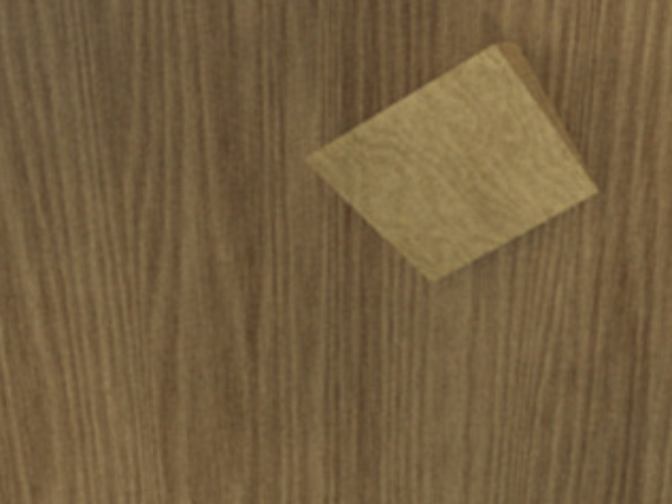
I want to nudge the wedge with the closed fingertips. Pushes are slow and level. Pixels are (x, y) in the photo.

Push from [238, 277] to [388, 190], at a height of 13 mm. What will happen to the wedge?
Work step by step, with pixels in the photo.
In the photo, it goes mostly right.
The center of mass is at [453, 153]. Projected to the push's height, it's at [448, 155].
The push's line passes through the center of mass.
Pushing right, through the center of mass, slides it with almost no turn.
Answer: It slides along with almost no turn.
